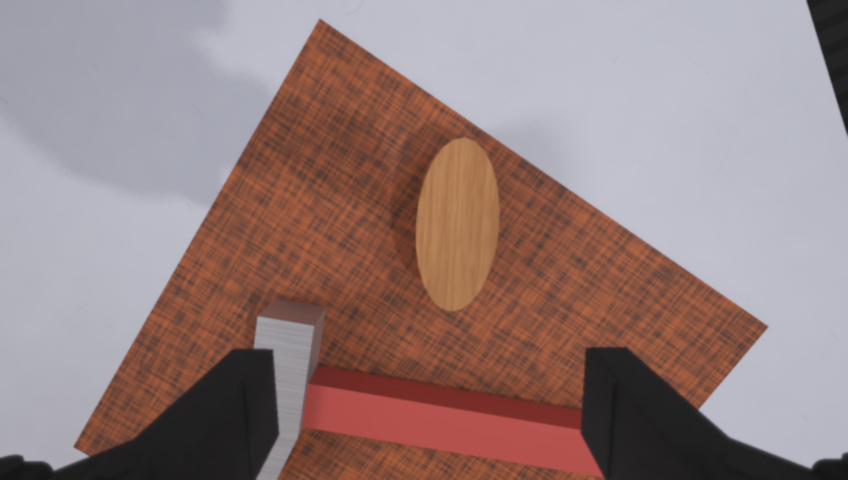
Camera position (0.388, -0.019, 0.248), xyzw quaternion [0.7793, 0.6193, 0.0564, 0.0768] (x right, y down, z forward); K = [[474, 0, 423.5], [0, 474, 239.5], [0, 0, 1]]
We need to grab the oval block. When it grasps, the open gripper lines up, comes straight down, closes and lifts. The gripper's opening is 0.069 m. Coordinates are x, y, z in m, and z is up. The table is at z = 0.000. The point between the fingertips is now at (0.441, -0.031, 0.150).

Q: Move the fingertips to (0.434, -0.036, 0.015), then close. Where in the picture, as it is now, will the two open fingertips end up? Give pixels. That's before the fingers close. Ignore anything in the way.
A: (347, 247) and (484, 246)

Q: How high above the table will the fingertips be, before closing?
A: 0.015 m

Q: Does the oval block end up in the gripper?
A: No

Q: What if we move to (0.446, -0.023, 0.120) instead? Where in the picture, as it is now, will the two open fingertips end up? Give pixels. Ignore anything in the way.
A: (341, 351) and (580, 350)
